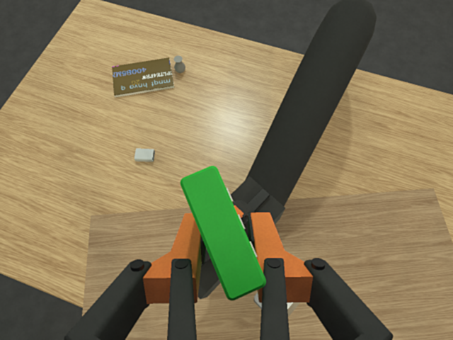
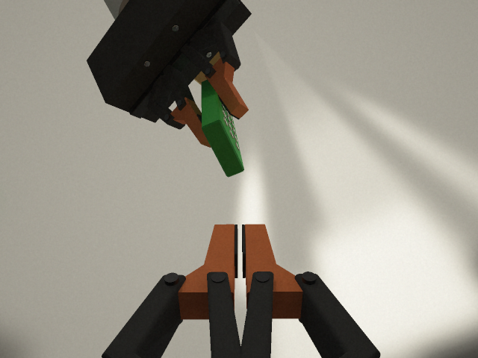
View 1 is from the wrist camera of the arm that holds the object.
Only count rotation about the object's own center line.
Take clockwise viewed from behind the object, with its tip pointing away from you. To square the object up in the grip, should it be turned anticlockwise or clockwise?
Clockwise
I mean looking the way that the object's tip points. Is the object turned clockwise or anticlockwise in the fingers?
Anticlockwise
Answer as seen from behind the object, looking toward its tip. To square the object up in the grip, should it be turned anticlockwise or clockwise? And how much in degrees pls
23° clockwise
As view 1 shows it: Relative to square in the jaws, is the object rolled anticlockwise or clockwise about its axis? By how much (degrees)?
23° anticlockwise
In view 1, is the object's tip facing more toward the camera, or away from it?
Away
